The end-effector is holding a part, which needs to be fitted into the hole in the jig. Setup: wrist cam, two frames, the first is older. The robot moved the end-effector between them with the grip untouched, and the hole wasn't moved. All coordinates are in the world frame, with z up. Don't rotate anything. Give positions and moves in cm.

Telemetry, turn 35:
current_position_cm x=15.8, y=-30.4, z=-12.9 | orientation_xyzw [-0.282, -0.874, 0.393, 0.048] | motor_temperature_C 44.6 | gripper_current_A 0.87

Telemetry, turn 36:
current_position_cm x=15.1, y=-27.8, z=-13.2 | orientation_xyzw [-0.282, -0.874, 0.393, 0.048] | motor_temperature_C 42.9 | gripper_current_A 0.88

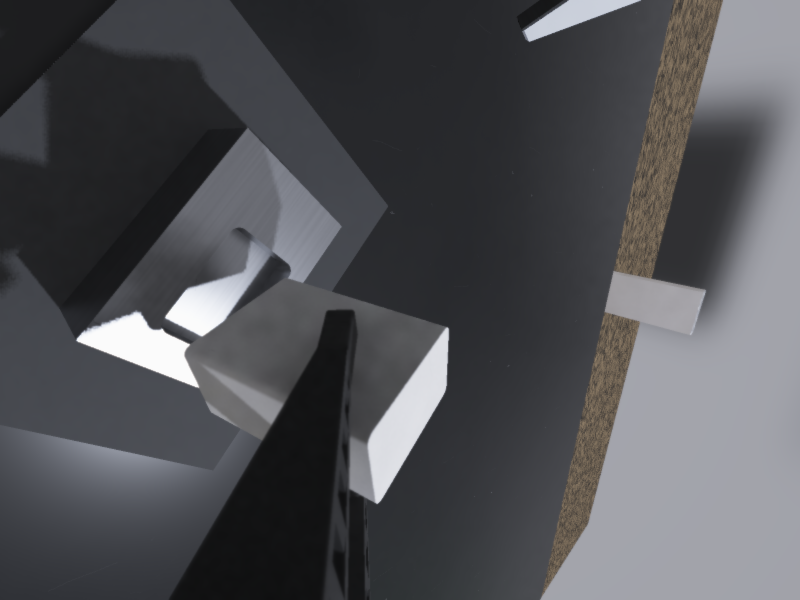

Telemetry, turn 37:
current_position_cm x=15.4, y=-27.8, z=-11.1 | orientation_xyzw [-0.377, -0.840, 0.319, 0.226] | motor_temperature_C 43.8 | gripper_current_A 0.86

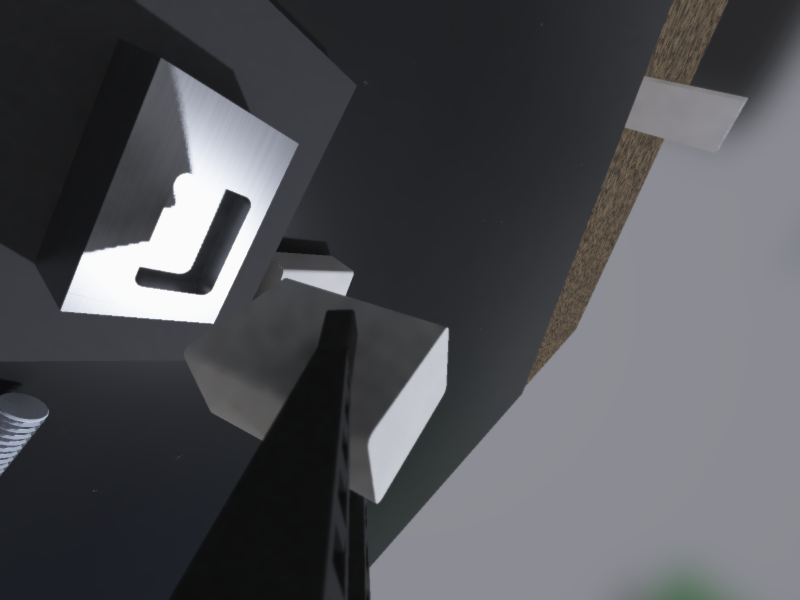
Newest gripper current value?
0.86 A
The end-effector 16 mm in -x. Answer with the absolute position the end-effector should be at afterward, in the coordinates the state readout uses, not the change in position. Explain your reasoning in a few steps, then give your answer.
Now at x=15.4, y=-27.8, z=-11.1
Move by x=-1.6, y=0.0, z=0.0
x: 15.4 - 1.6 = 13.8
y: -27.8 + 0.0 = -27.8
z: -11.1 + 0.0 = -11.1
Final answer: x=13.8, y=-27.8, z=-11.1
